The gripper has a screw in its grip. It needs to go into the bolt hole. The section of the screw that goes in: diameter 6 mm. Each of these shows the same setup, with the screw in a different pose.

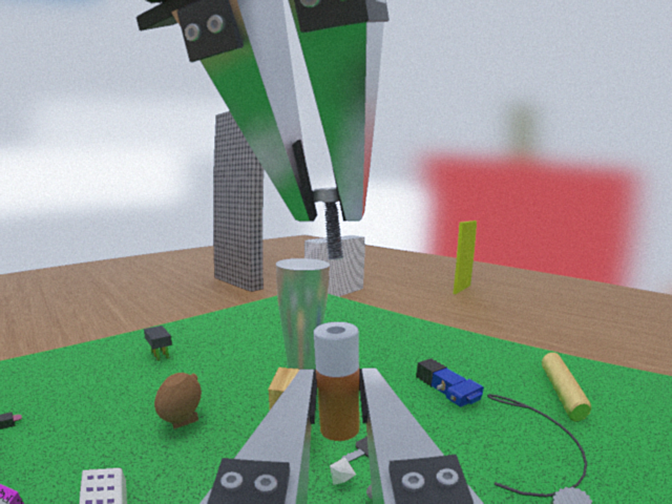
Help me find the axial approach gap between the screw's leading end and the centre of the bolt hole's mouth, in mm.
26.3

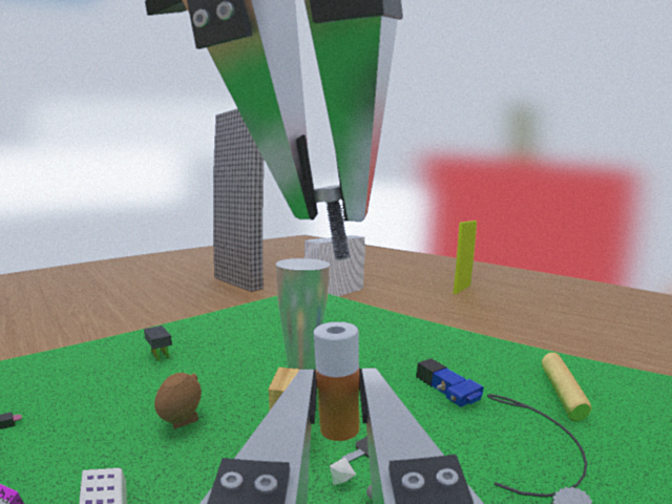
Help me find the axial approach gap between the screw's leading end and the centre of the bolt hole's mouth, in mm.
27.0

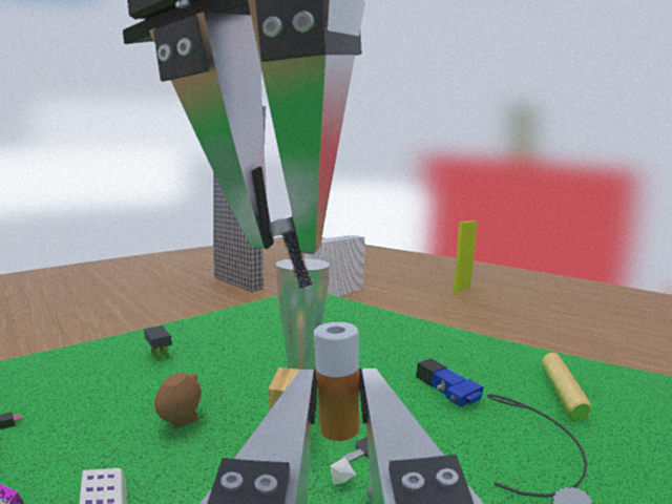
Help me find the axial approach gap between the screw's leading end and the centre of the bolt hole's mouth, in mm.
17.4

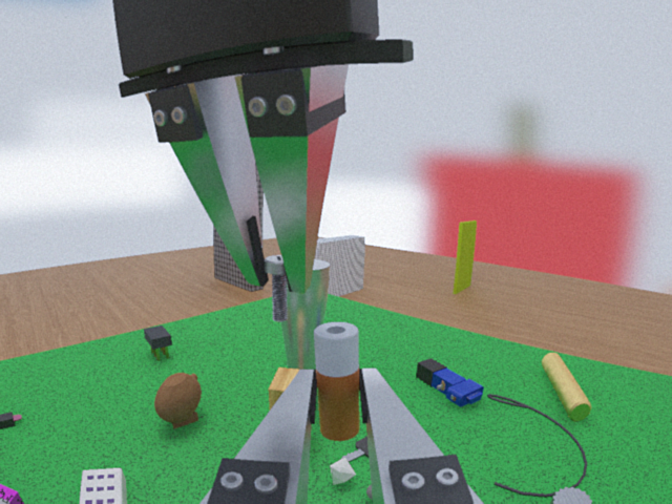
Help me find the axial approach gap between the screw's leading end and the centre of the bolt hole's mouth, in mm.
0.4

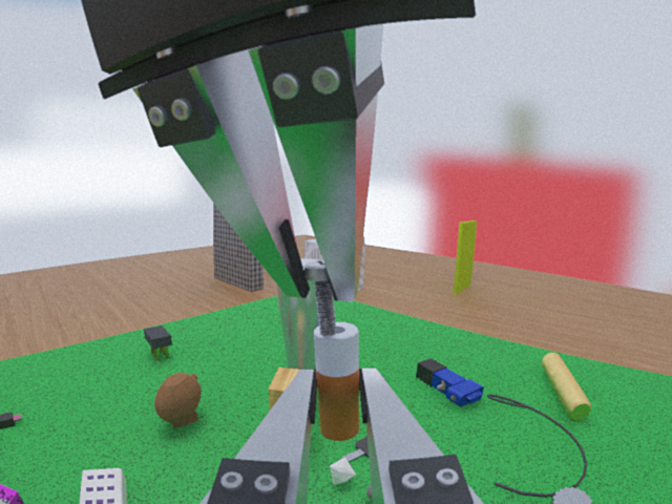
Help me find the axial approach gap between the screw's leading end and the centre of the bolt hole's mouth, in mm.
1.9

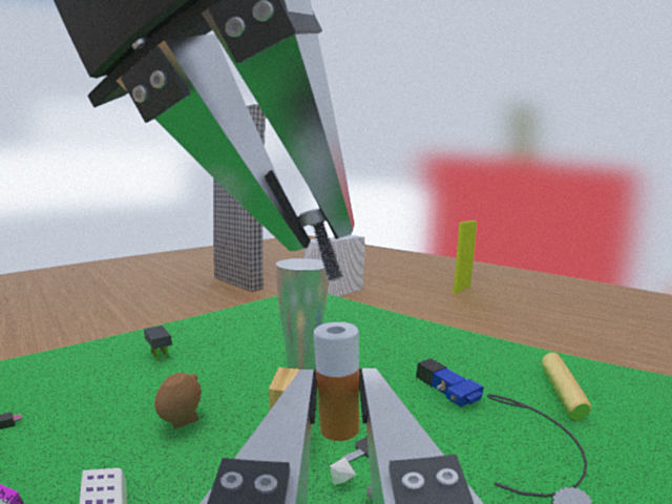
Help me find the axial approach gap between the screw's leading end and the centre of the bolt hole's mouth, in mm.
20.0

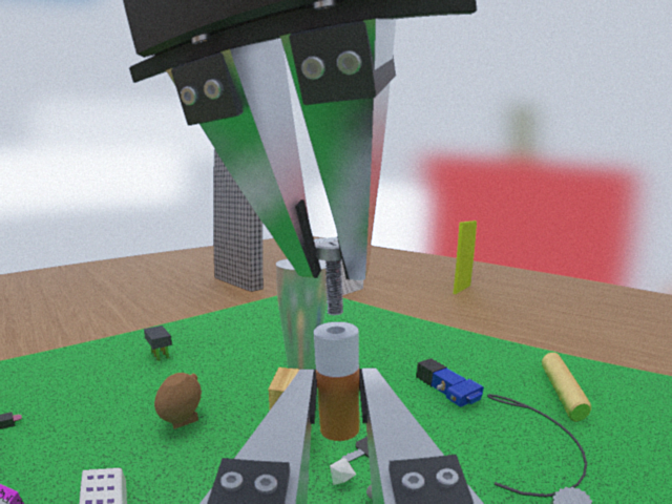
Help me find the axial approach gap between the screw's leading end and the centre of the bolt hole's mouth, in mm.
6.8

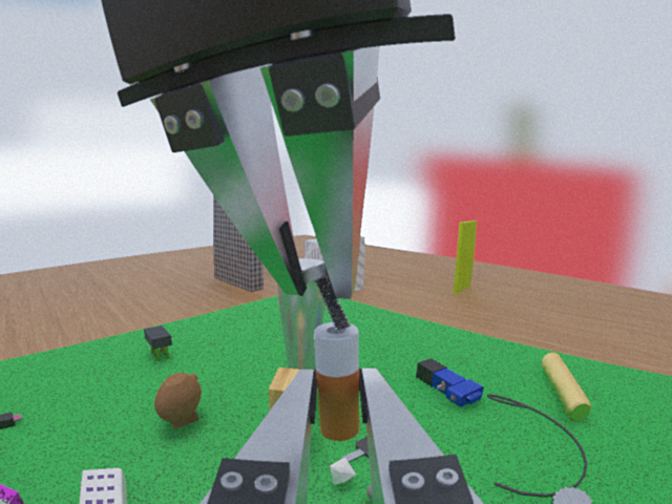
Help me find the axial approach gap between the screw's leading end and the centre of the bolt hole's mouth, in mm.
1.4
